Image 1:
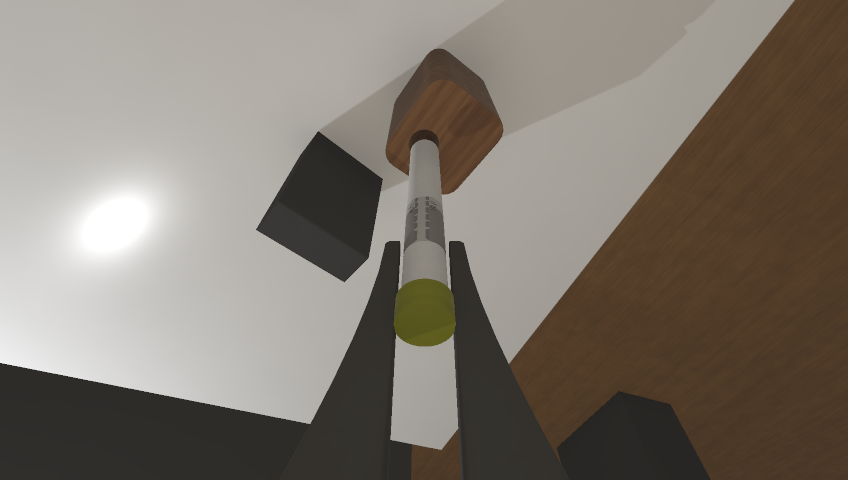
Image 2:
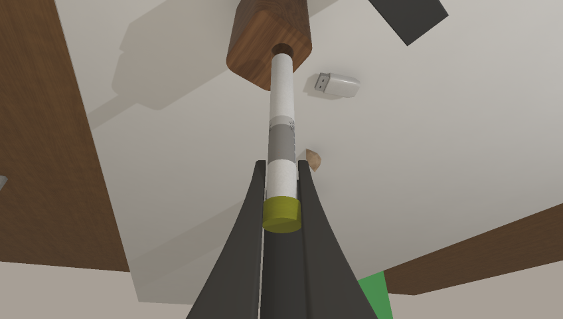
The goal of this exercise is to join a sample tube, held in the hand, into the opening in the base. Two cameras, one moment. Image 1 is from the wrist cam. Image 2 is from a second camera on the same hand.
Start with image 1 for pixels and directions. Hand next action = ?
It's lined up and straight, so push it straight in.
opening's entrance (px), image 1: [424, 144]
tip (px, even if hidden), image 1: [424, 152]
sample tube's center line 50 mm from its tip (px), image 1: [424, 209]
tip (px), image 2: [282, 61]
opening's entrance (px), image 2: [282, 54]
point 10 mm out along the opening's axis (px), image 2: [282, 63]
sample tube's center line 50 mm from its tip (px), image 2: [282, 122]
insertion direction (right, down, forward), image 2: [0.00, -0.81, 0.59]
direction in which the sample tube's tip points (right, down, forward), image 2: [0.00, -0.81, 0.59]
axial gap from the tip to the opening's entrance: 8 mm
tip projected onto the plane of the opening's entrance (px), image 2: [282, 53]
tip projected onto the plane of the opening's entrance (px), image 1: [424, 144]
